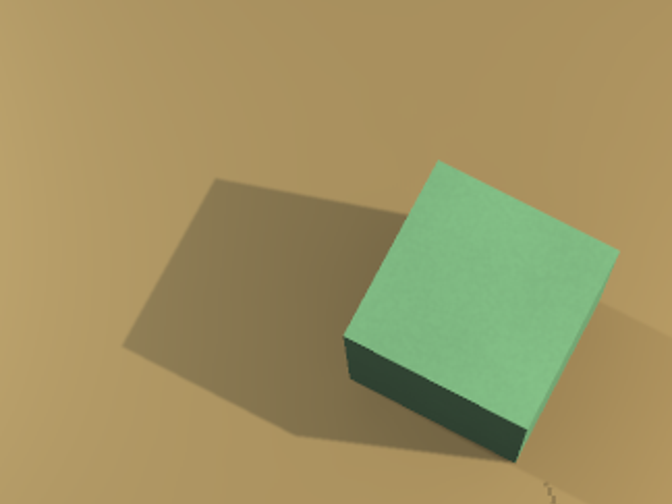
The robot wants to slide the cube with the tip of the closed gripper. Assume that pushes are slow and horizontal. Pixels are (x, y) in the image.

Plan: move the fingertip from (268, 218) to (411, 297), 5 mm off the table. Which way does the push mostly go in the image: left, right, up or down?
right

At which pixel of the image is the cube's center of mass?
(478, 318)

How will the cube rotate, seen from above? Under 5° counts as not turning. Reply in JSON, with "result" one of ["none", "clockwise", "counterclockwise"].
{"result": "none"}
